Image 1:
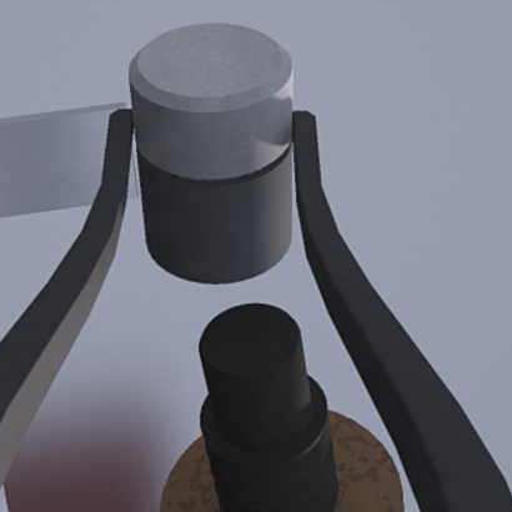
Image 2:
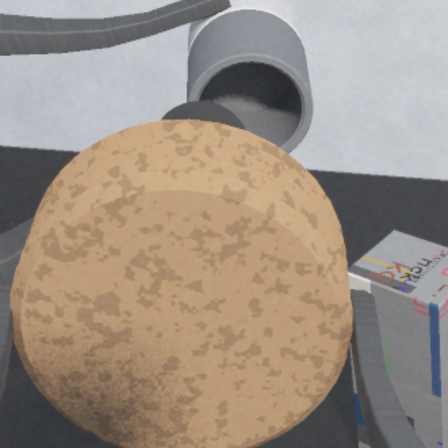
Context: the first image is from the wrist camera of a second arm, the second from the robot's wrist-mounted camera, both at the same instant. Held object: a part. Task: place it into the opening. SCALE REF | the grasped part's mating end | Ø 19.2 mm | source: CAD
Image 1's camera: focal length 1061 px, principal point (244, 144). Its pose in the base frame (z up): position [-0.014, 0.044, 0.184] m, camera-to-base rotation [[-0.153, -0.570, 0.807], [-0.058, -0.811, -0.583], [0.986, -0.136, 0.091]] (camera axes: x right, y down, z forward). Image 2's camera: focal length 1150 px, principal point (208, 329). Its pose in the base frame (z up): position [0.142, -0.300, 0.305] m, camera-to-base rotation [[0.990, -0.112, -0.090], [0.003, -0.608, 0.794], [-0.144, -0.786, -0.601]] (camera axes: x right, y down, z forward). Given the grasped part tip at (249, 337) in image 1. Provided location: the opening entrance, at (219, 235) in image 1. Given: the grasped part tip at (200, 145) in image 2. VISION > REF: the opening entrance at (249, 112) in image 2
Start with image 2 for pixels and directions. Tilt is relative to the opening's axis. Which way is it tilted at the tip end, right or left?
right

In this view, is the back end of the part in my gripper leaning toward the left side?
Yes

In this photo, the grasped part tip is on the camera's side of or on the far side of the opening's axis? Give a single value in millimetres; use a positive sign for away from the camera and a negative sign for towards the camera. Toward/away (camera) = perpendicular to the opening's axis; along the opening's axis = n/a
-2

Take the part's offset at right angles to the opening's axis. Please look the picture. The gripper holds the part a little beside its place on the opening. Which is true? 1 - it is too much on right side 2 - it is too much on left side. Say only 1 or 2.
2

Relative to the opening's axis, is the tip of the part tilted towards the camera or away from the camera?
Away

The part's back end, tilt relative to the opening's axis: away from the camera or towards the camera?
Towards
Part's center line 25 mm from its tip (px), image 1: (266, 427)
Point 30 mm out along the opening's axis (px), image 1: (225, 351)
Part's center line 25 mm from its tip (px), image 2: (194, 203)
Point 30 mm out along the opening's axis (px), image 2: (254, 190)
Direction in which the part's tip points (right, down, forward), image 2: [0.04, -0.55, 0.84]
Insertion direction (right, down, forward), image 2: [0.00, -0.63, 0.77]
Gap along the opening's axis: 17 mm
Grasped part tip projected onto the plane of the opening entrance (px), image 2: (201, 103)
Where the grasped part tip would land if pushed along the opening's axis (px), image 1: (246, 269)
